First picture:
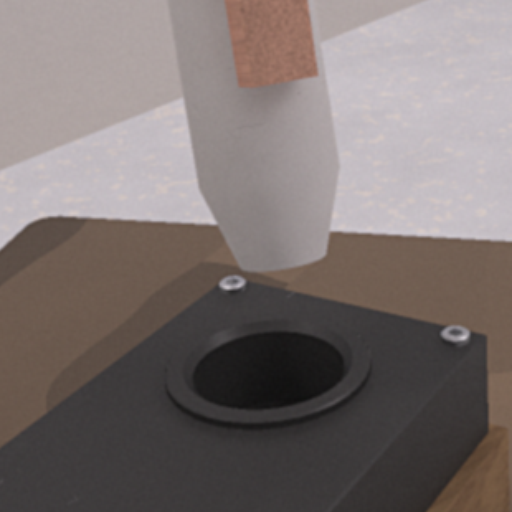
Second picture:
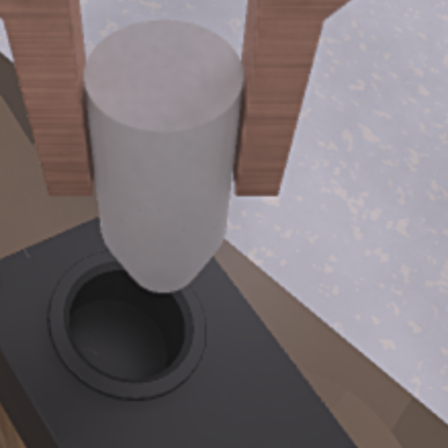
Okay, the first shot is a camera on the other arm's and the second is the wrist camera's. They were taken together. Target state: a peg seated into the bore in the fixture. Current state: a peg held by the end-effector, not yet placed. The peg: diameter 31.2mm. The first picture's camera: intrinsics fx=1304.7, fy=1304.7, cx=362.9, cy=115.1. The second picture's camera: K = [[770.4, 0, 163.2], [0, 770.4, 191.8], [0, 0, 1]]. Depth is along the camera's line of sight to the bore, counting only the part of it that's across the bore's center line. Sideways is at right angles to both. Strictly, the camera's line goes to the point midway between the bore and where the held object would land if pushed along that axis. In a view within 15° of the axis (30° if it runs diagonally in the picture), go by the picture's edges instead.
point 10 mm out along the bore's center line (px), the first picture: (264, 323)
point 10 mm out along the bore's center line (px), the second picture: (138, 303)
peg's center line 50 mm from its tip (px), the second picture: (163, 136)
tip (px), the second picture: (163, 261)

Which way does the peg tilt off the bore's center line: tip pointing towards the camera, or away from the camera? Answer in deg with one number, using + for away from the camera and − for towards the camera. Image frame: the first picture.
-15
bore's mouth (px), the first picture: (268, 362)
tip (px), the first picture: (283, 260)
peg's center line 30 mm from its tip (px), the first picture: (261, 126)

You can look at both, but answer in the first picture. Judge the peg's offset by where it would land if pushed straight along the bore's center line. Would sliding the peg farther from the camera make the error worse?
No

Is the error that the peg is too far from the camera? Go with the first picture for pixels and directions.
No
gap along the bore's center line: 0.0257 m

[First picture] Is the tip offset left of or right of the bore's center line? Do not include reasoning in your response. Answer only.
right
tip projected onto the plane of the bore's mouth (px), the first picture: (291, 362)
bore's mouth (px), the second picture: (130, 319)
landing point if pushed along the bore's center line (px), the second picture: (139, 305)
